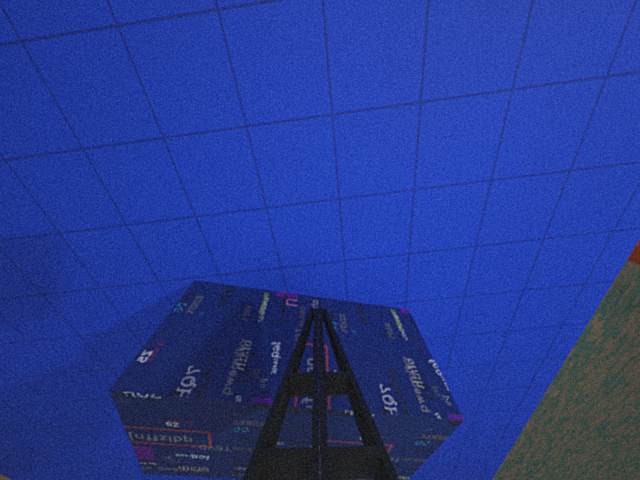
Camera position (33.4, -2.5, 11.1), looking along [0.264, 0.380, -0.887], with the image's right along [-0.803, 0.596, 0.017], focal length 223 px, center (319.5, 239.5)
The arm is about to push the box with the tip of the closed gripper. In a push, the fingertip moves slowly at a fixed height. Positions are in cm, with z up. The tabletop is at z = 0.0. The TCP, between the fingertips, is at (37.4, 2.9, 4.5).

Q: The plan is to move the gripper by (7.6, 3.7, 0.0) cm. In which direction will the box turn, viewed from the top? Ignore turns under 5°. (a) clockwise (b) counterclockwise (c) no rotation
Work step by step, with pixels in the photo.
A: The push goes from (318, 312) to (249, 413).
In the photo, it goes mostly down.
The center of mass is at (294, 380). Projected to the push's height, it's at (292, 405).
The push's line passes left of the center of mass.
Pushing down, left of the center of mass, turns it counterclockwise.
Answer: b

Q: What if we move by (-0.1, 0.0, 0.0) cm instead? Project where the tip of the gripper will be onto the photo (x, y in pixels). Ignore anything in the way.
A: (320, 311)

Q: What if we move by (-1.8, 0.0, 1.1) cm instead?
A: (361, 313)

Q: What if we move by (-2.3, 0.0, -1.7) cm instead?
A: (360, 259)
